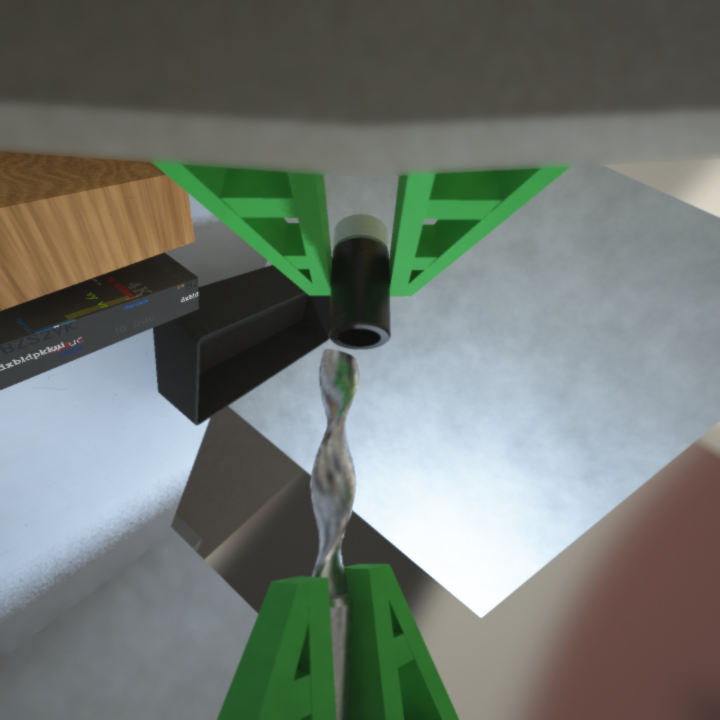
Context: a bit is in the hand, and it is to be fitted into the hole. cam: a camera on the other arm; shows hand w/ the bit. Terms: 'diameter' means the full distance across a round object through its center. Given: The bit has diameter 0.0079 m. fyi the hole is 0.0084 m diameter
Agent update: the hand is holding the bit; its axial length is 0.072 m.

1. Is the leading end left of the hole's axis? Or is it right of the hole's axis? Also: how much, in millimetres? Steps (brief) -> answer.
Leading end at [340, 355], hole at [359, 338]
Gap along the axis ≈ 2.6 mm
Pushed straight in, it lands at [340, 343]
Its miss has a component of 18.5 px left
Scale that way ≈ 5.06 px/mm
Offset = 18.5 / 5.06 = 3.7 mm
Answer: Left, 3.7 mm
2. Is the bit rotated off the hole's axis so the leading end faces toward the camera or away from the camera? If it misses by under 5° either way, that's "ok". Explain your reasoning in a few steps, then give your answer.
If it were straight, the bit would be seen about 68° from end-on
It's seen about 67° from end-on
Its tail end leans 68 - 67 = 1° toward the camera, so its leading end points away from the camera
Answer: ok
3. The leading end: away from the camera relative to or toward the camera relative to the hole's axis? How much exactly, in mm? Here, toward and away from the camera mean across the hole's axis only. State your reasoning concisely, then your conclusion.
Leading end at [340, 355], hole at [359, 338]
Gap along the axis ≈ 2.6 mm
Pushed straight in, it lands at [340, 343]
Its miss has a component of 5.9 px away from the camera
Scale that way ≈ 2.11 px/mm
Offset = 5.9 / 2.11 = 2.8 mm
Answer: Away, 2.8 mm
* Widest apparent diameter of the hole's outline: 43 px
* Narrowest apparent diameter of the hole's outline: 18 px
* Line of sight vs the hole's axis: 65°
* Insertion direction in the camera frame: [0.01, -0.93, 0.37]
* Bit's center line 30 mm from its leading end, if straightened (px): [334, 522]
